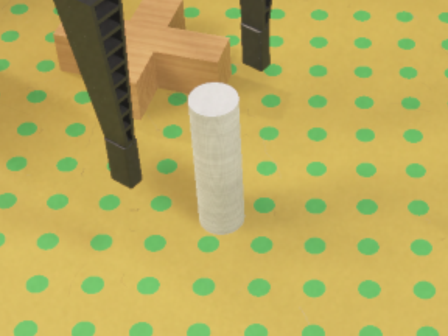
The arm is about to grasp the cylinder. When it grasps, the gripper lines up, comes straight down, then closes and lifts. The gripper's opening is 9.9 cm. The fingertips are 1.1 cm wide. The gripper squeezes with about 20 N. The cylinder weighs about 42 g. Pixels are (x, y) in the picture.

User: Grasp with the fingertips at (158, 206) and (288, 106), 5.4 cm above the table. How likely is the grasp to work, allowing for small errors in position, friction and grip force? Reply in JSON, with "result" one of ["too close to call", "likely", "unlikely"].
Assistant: {"result": "likely"}
